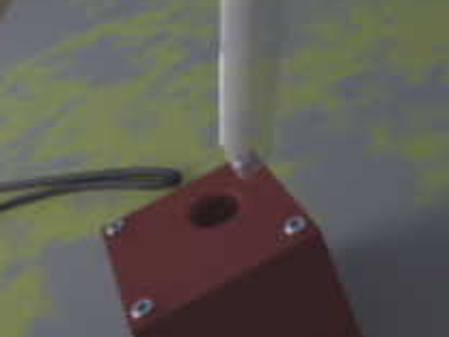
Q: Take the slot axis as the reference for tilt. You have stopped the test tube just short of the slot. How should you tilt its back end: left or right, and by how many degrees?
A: Left, 17°
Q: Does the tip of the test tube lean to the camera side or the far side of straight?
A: It leans to the far side, by 17°.
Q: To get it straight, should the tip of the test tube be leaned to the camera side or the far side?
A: Lean it 17° to the camera side.
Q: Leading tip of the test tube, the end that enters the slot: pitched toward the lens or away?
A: Away
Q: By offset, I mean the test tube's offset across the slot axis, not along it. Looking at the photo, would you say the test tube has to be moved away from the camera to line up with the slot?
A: Yes
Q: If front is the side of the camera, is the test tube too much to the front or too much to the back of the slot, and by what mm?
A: Too much to the front, 22 mm.
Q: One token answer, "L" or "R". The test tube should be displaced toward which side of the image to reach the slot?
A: L
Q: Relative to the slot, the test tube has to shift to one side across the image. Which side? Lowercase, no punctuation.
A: left
